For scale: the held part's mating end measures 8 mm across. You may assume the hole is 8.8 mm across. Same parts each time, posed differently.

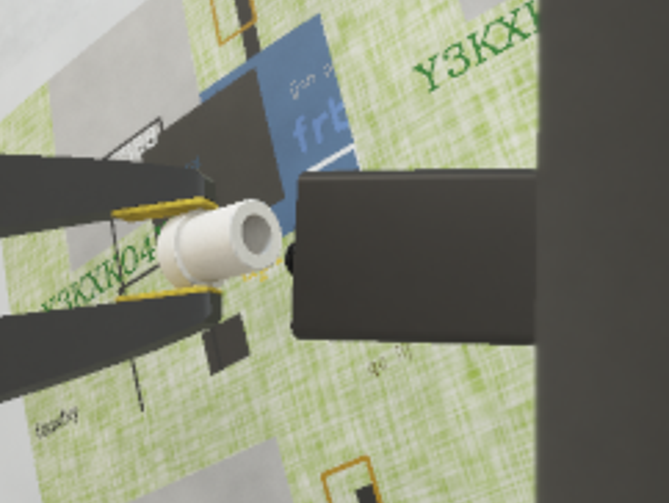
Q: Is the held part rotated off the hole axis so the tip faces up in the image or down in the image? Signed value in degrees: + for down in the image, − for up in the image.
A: -9.0
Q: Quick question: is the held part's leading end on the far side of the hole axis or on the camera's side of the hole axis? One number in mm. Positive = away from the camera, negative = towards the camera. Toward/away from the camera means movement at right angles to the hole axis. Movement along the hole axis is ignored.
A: 0.0
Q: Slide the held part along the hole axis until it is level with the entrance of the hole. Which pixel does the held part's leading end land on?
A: (265,266)

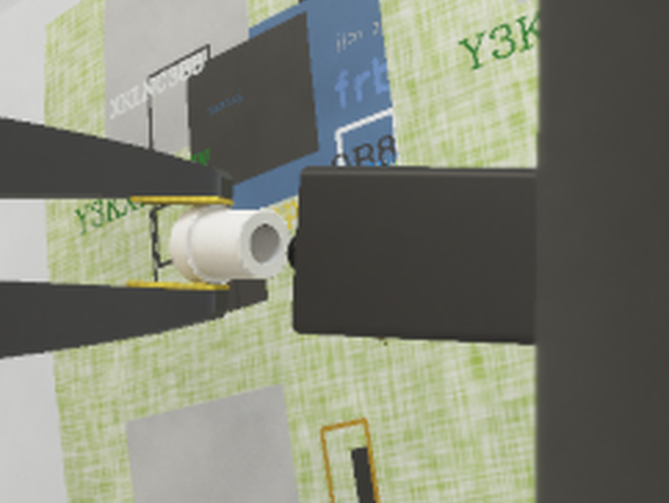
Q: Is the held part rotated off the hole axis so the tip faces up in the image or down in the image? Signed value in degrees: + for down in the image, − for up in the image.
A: -0.7
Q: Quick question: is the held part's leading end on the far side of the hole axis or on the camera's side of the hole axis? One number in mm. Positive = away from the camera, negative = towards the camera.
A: -1.9
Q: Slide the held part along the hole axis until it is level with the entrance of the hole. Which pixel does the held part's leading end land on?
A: (258,252)

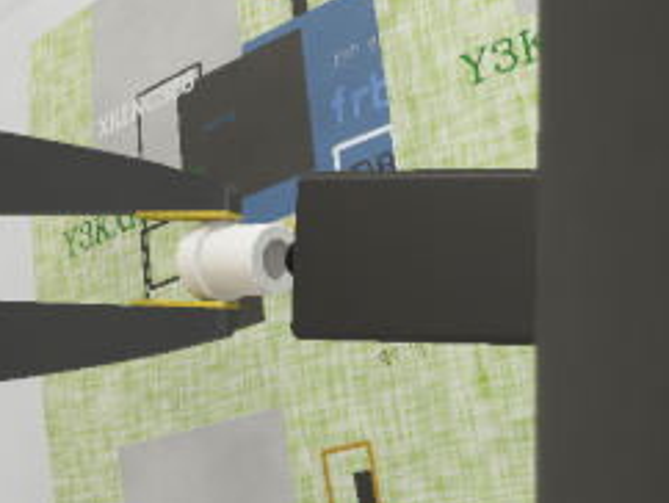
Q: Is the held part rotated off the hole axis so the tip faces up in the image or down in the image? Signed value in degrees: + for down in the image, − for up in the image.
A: -1.0
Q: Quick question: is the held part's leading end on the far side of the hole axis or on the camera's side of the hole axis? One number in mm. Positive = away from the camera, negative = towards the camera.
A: 0.0
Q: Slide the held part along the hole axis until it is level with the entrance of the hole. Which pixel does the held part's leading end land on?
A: (278,259)

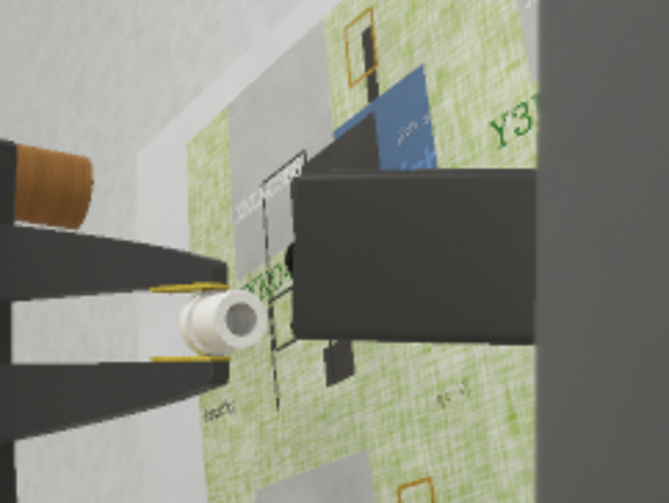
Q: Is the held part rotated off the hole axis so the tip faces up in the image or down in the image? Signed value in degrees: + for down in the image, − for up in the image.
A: -8.3
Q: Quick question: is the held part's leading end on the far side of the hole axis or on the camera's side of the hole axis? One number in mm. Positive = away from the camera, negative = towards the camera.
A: -7.3
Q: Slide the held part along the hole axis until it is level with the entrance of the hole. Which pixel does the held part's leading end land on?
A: (207,281)

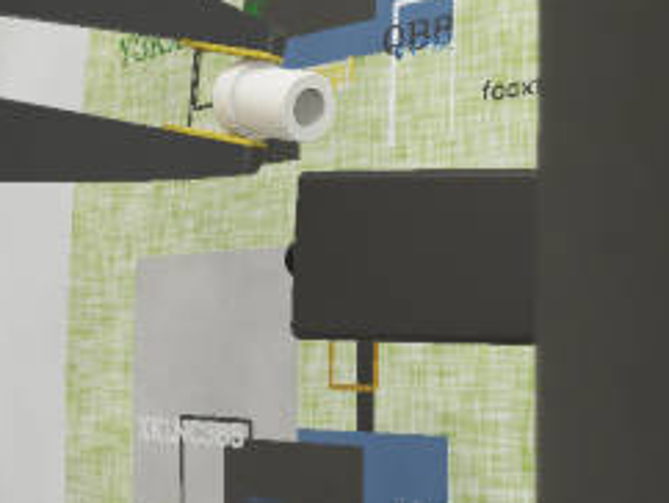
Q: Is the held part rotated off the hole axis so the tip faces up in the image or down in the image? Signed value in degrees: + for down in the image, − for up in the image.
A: 11.9
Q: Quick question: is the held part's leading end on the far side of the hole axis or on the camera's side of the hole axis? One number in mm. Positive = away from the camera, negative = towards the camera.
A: -1.5
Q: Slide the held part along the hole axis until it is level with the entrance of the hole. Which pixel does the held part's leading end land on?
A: (268,248)

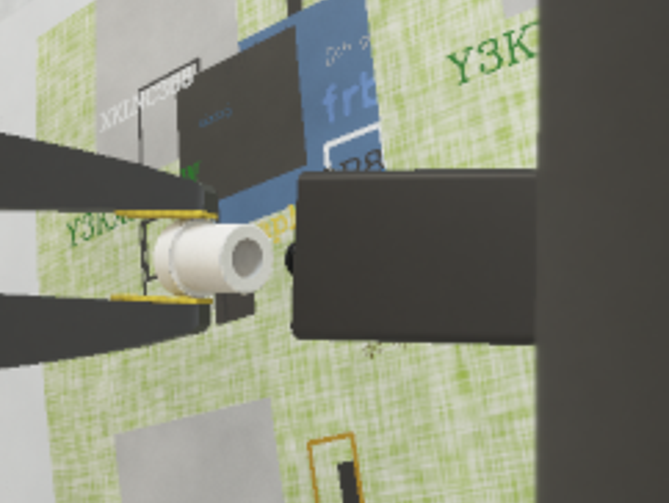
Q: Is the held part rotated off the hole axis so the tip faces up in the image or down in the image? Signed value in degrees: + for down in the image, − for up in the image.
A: 0.0
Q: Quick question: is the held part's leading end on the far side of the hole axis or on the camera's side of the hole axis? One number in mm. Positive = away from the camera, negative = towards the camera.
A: 0.0
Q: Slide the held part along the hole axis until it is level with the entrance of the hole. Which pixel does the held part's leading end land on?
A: (247,258)

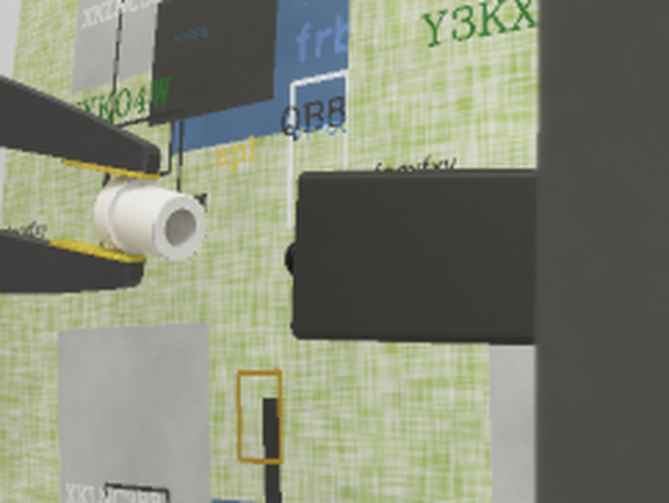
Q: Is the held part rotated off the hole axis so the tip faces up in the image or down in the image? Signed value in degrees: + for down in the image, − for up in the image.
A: 10.0
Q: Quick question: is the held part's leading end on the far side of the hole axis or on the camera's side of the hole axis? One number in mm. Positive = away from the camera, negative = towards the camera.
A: 6.8
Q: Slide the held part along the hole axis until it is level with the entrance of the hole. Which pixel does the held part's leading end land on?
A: (204,232)

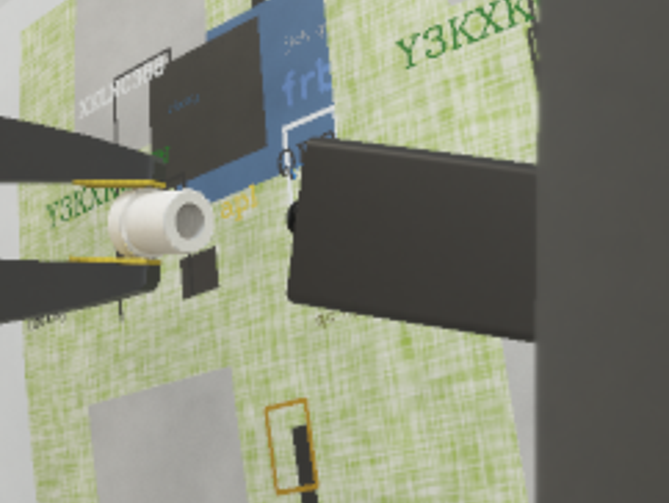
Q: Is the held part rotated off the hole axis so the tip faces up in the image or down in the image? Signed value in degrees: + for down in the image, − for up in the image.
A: -6.7
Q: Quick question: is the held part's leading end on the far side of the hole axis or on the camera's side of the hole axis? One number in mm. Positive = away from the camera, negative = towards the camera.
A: -2.9
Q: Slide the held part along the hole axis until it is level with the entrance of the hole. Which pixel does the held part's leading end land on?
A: (180,222)
